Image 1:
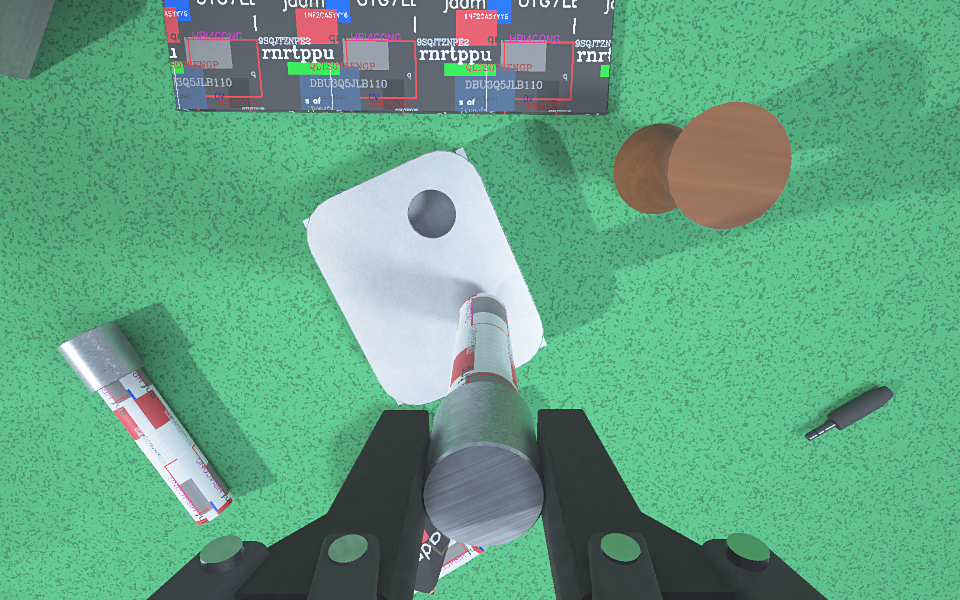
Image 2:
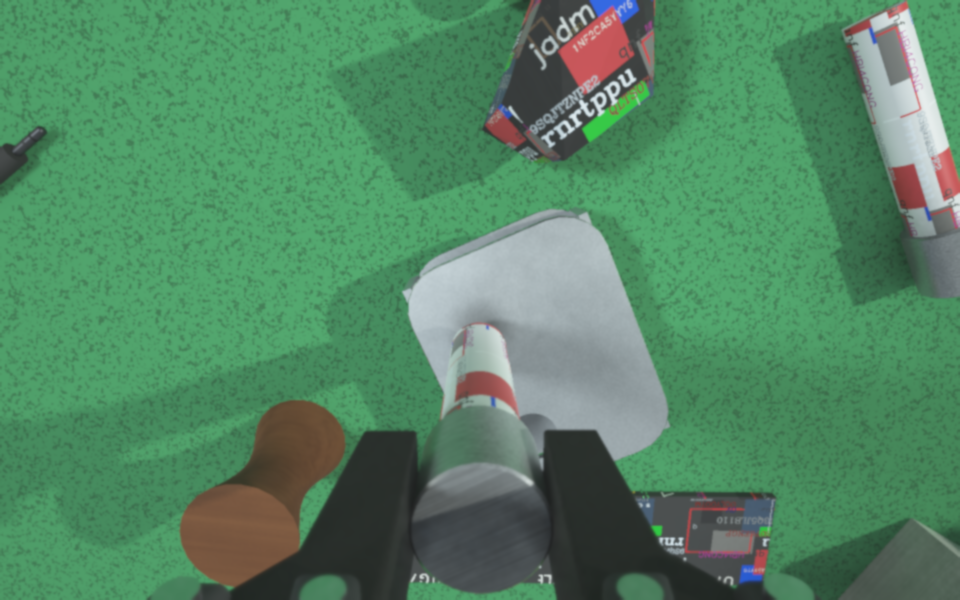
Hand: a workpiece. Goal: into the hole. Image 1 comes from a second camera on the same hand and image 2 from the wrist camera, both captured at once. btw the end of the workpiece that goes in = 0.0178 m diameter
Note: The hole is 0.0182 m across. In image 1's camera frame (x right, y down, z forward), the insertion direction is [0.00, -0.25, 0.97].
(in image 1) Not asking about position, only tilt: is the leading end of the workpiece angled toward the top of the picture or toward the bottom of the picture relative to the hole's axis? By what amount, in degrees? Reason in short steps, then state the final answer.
Leading end at (483, 316)
50 mm back along its center line: (483, 375)
If it were straight, that would be at (483, 367)
The difference has a component of 7.9 px toward the bottom of the picture
At about 3.42 px/mm, that's 7.9 / 3.42 = 2.3 mm
Its back end leans asin(2.3 / 50) = 3° that way, so its leading end points toward the top of the picture
Answer: Up, 3°

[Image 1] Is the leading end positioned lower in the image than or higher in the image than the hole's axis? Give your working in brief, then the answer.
Leading end at (483, 316), hole at (431, 214)
Gap along the axis ≈ 10.8 mm
Pushed straight in, it lands at (483, 308)
Its miss has a component of 94.2 px toward the bottom of the picture
Scale that way ≈ 2.58 px/mm
Offset = 94.2 / 2.58 = 36.5 mm
Answer: Lower
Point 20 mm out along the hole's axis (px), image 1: (426, 218)
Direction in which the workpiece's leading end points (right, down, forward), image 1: [0.01, -0.29, 0.96]
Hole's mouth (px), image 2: (532, 436)
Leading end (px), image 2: (478, 349)
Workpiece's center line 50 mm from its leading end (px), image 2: (479, 408)
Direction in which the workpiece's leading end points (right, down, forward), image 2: [0.00, -0.20, 0.98]
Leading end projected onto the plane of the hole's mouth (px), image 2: (478, 339)
